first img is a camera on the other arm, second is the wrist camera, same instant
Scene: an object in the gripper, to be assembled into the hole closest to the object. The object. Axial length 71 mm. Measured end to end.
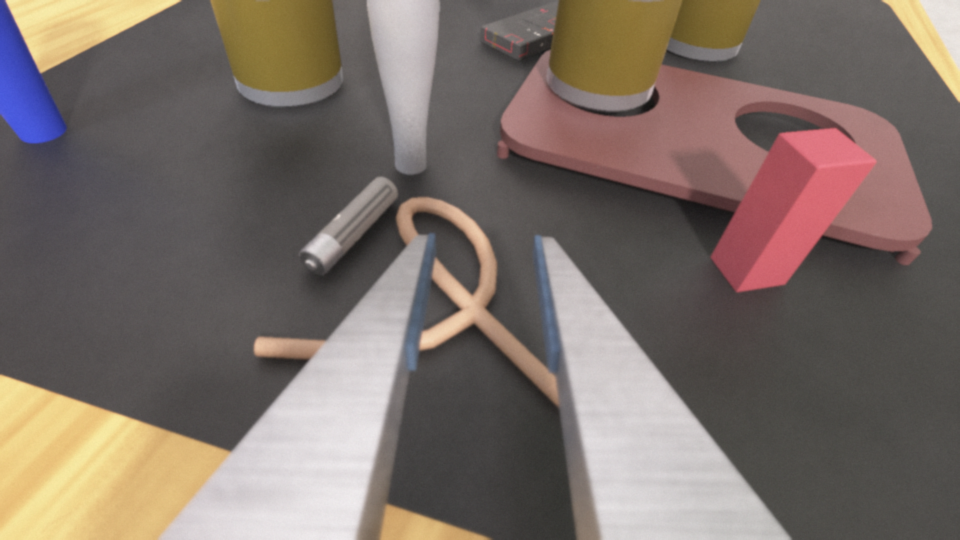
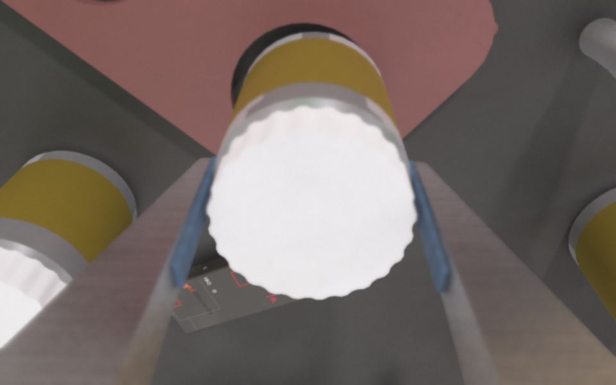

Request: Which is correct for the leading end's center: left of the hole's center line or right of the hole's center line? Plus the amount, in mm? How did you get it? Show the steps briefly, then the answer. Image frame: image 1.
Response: Leading end at (597, 86), hole at (605, 88)
Gap along the axis ≈ 0.3 mm
Pushed straight in, it lands at (597, 87)
Its miss has a component of 7.4 px left
Scale that way ≈ 2.13 px/mm
Offset = 7.4 / 2.13 = 3.5 mm
Final answer: 3.5 mm left
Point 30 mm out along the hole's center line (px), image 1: (621, 23)
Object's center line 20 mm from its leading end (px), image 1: (608, 44)
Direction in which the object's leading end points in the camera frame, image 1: [-0.06, 0.68, 0.73]
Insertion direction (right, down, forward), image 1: [-0.06, 0.68, 0.73]
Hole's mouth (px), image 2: (304, 98)
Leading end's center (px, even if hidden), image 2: (313, 102)
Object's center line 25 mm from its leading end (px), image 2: (313, 134)
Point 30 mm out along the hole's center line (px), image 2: (301, 137)
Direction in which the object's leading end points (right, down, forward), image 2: [0.02, -0.54, 0.84]
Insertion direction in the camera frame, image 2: [0.02, -0.54, 0.84]
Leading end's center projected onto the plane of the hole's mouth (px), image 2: (313, 102)
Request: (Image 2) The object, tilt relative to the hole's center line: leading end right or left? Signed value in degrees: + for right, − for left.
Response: 0
